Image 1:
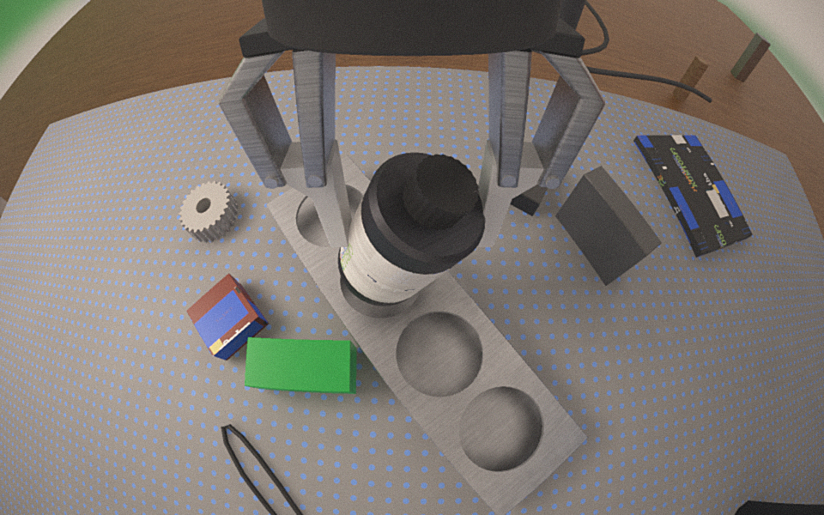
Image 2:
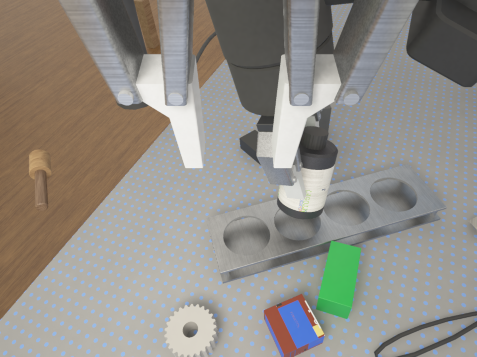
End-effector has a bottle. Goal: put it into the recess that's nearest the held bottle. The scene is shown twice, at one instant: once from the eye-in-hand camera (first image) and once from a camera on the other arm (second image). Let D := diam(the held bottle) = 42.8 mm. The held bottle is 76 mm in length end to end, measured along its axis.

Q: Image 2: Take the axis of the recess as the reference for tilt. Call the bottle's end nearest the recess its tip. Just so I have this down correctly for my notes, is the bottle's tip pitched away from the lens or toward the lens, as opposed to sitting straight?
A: Toward

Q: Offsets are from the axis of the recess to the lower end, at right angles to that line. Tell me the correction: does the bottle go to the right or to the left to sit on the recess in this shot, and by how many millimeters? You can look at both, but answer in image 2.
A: To the left, 0.9 millimeters

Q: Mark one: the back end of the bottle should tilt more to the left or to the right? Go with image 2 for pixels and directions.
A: left

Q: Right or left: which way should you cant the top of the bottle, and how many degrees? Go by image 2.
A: Left, 6 degrees

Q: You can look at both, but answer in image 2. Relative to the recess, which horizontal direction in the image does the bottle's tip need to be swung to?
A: Right

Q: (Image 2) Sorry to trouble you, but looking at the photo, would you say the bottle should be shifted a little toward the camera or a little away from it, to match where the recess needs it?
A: toward
